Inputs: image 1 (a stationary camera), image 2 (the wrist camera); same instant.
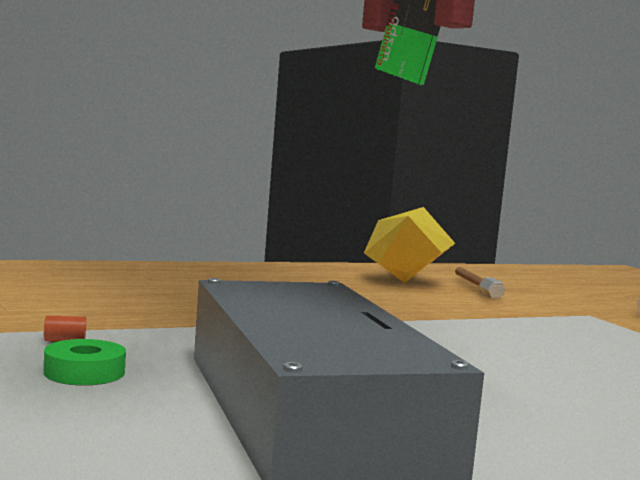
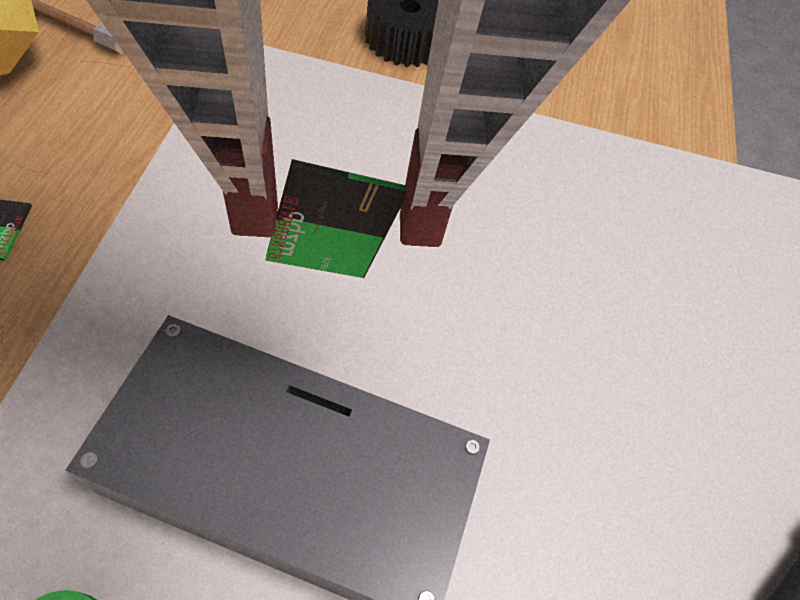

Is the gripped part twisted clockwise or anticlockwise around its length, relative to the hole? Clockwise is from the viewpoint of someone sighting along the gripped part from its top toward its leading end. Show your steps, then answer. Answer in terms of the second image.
Across its leading end, its midline runs from (265, 257) to (363, 275)
Matched to the hole, that would run from (270, 244) to (360, 289)
So it's rolled about 21° anticlockwise
=> anticlockwise

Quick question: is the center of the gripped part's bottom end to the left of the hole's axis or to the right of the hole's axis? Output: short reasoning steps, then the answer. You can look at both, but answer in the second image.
Leading end at (316, 266), hole at (319, 400)
Gap along the axis ≈ 87.4 mm
Pushed straight in, it lands at (316, 399)
Its miss has a component of 2.6 px to the left
Scale that way ≈ 2.77 px/mm
Offset = 2.6 / 2.77 = 0.9 mm
=> left

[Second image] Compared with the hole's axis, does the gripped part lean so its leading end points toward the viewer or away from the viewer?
toward

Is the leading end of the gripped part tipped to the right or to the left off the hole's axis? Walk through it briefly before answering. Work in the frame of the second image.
Leading end at (316, 266)
30 mm back along its center line: (349, 182)
If it were straight, that would be at (315, 183)
The difference has a component of 33.6 px to the right
At about 5.04 px/mm, that's 33.6 / 5.04 = 6.7 mm
Its top leans asin(6.7 / 30) = 13° that way, so its leading end points to the left
=> left
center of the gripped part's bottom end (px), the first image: (398, 76)
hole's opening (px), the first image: (375, 320)
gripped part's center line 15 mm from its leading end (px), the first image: (410, 33)
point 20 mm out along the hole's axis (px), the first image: (380, 266)
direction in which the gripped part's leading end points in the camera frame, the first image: [-0.25, 0.93, 0.28]
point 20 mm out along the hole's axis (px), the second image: (319, 379)
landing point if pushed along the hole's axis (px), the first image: (375, 319)
